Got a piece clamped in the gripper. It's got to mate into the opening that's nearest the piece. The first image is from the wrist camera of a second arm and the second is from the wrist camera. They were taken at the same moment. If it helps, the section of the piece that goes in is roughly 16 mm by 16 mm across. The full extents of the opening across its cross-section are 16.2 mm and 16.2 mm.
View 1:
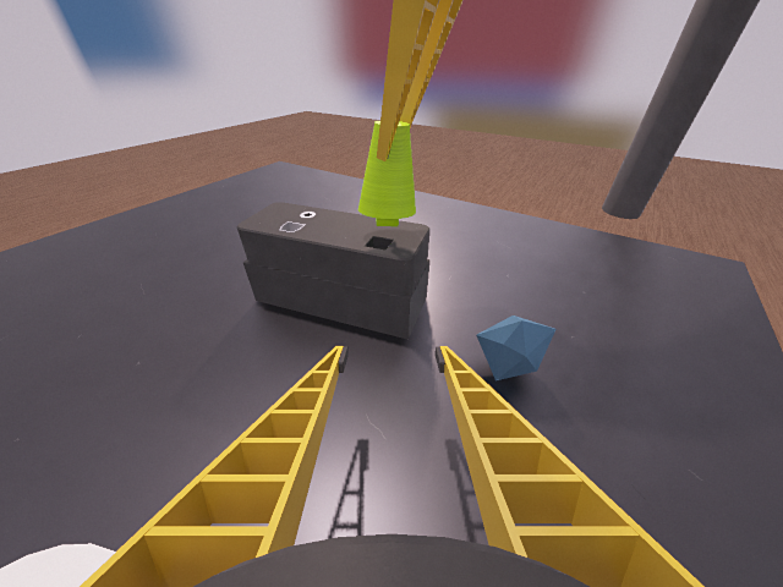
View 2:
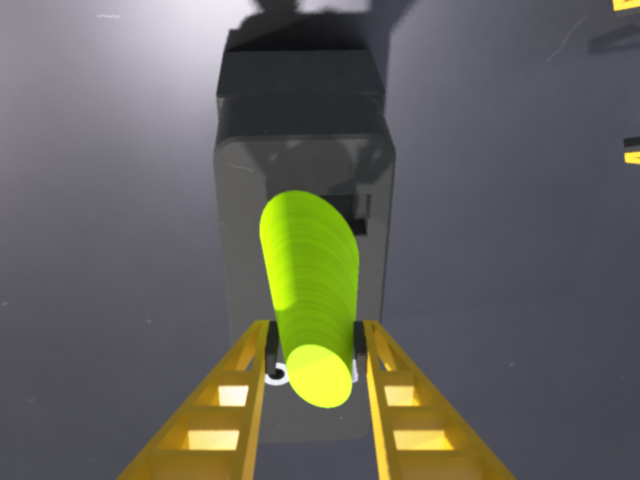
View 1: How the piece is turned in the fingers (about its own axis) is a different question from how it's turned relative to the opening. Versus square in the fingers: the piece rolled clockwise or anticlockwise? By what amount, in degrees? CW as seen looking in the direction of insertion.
anticlockwise, 24°

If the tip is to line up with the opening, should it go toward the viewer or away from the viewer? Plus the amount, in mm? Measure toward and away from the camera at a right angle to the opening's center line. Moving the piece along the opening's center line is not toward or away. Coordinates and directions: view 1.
toward, 11.0 mm

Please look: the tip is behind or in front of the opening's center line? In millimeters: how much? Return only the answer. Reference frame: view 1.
behind, 11.0 mm

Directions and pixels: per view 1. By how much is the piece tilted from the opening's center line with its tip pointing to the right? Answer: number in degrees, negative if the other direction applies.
-4

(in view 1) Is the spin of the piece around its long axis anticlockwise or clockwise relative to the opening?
anticlockwise

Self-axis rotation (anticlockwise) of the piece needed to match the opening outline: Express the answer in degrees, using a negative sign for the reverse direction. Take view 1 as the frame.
-24

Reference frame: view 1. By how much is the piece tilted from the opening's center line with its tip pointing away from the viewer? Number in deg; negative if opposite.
+1

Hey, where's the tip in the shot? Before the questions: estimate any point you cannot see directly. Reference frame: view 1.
(386, 221)

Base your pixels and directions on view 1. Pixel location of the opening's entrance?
(379, 242)

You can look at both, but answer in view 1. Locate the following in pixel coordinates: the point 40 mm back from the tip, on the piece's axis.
(389, 165)

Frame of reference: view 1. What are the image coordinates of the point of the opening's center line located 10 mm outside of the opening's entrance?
(378, 230)

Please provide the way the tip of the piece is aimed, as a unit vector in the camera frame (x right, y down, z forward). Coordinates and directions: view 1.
[-0.06, 0.76, 0.64]

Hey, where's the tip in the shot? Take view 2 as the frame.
(309, 233)

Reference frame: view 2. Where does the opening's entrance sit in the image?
(344, 216)

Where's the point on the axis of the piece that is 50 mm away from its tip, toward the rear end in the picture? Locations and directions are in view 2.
(316, 336)

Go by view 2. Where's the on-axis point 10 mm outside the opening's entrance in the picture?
(347, 233)

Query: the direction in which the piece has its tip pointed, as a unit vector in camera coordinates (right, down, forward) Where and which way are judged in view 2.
[-0.04, -0.53, 0.85]

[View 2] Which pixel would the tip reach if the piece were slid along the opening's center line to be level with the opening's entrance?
(307, 213)

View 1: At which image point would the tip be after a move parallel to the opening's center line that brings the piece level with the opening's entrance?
(386, 235)
